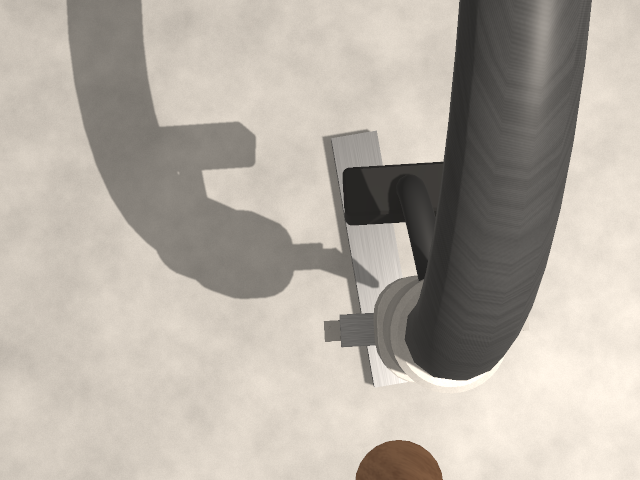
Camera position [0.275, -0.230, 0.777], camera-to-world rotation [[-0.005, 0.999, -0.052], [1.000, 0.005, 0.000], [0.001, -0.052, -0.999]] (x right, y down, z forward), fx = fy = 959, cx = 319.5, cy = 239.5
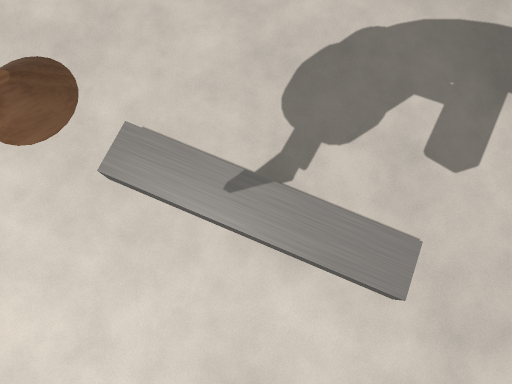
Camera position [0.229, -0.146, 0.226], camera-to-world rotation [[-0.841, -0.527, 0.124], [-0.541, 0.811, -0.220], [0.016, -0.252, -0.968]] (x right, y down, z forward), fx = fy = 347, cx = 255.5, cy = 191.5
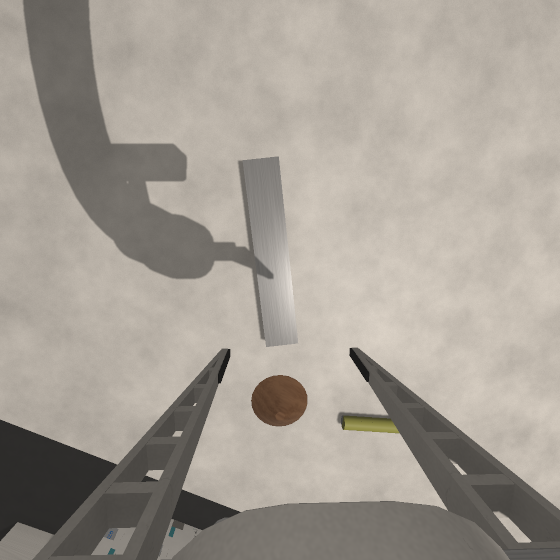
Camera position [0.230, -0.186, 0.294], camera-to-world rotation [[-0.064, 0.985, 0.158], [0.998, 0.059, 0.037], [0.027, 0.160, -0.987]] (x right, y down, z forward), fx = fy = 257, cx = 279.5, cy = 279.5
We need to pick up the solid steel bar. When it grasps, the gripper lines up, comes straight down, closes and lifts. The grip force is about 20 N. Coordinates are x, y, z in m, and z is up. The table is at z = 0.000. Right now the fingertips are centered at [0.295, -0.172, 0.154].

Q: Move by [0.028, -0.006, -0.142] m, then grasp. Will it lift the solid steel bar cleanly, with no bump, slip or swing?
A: No.

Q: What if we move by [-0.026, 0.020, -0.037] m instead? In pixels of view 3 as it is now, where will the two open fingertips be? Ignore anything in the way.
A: [268, 295] and [365, 295]

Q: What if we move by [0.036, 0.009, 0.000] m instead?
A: [243, 409] and [357, 407]

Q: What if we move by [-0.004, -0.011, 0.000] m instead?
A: [212, 345] and [331, 344]

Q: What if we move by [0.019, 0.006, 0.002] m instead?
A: [240, 384] and [357, 383]

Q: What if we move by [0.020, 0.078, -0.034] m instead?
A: [344, 363] and [437, 362]

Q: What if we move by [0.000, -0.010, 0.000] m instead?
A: [213, 351] and [332, 350]

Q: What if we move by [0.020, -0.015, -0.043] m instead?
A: [218, 351] and [309, 350]

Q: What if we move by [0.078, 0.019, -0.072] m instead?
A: [261, 400] and [337, 399]
